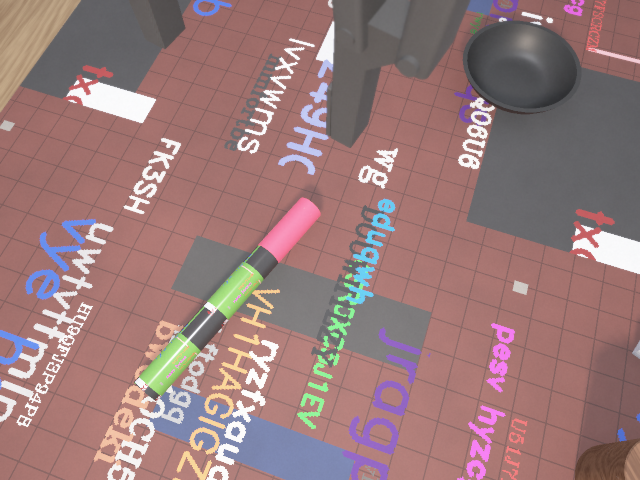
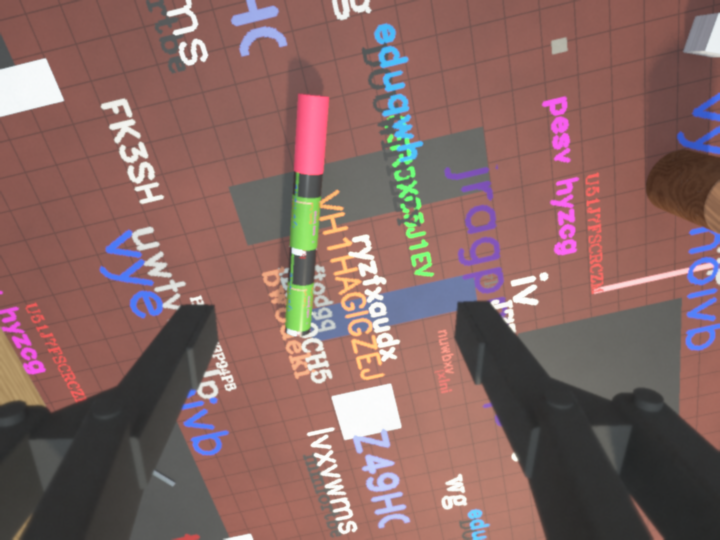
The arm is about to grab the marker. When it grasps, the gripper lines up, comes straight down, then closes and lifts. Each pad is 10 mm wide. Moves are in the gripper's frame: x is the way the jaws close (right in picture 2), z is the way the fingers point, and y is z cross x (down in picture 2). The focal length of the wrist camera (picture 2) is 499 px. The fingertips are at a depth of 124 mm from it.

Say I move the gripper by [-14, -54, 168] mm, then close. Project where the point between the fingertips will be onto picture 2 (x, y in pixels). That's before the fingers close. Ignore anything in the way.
[307, 76]

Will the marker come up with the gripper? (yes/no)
no

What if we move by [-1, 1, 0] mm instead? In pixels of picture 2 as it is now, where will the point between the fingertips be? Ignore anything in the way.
[332, 326]

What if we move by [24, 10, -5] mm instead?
[434, 362]

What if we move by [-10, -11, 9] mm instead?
[297, 267]

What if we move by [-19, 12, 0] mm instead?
[262, 365]
